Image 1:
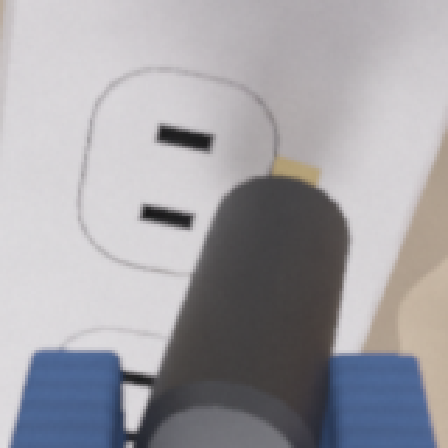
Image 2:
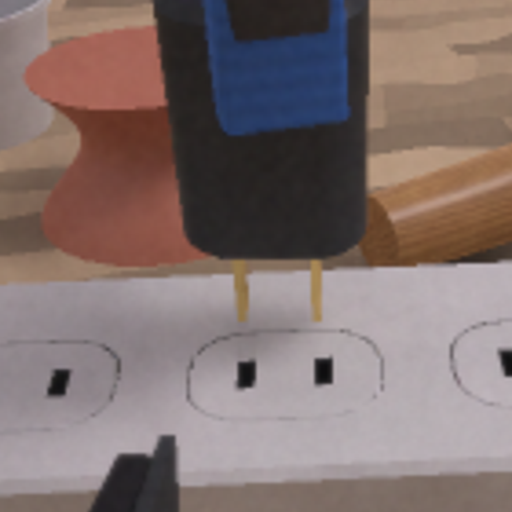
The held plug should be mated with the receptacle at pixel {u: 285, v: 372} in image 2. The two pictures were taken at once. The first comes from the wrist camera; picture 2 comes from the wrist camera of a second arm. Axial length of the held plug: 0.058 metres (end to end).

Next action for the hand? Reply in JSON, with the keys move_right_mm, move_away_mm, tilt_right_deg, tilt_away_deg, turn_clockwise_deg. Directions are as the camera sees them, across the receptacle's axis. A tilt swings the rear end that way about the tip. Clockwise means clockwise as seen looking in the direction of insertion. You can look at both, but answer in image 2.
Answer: {"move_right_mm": -0.1, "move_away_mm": -15.4, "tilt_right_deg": -1, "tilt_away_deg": 9, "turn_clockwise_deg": -2}

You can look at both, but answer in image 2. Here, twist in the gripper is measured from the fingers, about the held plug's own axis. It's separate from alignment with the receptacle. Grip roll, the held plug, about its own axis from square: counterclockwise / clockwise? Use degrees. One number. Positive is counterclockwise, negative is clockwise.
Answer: -14
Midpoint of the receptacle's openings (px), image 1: [175, 178]
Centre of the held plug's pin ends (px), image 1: [284, 204]
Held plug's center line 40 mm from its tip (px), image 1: [237, 388]
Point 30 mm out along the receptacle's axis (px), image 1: [164, 306]
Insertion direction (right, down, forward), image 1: [0.00, -0.61, 0.79]
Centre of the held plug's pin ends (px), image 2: [280, 310]
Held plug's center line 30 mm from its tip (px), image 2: [271, 161]
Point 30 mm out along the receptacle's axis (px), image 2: [270, 205]
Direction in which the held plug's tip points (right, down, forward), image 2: [-0.01, 0.65, 0.76]
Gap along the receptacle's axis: 2.4 mm
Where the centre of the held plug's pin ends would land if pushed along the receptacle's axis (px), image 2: [281, 322]
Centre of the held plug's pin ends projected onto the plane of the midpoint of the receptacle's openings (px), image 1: [284, 195]

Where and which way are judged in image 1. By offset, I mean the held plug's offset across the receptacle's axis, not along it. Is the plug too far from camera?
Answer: Yes

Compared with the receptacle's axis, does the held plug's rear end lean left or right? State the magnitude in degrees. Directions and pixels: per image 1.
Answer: Left, 9 degrees

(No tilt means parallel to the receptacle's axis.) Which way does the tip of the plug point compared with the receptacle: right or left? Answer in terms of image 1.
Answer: Right
